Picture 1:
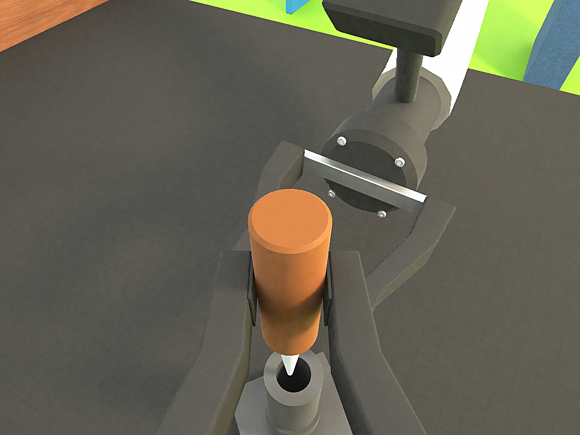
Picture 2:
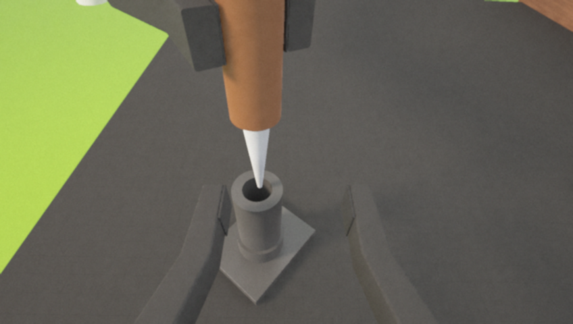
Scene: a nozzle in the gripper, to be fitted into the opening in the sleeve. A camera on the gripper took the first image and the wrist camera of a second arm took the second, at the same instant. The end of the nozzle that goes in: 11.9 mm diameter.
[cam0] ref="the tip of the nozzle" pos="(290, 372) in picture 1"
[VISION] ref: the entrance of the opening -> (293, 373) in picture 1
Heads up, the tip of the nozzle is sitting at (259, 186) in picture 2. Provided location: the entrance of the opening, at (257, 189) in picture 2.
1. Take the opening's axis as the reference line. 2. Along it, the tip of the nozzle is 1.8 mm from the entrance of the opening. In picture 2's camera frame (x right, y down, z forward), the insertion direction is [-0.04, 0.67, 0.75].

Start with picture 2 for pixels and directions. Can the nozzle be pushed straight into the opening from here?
Not yet. Move the nozzle 1.5 mm to the left. Then guide it straight in.
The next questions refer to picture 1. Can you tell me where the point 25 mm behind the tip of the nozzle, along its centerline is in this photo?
(290, 350)
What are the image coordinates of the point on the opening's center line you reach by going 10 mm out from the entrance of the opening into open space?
(293, 365)
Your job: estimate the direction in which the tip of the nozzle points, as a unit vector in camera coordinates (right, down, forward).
[0.00, 0.64, 0.76]
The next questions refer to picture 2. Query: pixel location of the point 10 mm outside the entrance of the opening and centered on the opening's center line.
(256, 177)
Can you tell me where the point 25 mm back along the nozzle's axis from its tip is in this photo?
(257, 152)
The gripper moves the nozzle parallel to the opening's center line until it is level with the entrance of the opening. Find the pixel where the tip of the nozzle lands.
(260, 188)
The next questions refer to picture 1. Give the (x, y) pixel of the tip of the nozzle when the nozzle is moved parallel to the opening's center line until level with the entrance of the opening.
(290, 374)
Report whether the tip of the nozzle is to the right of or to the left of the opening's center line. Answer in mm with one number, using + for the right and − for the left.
-1.6
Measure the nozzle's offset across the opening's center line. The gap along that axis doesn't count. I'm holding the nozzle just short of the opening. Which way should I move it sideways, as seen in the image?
Right.
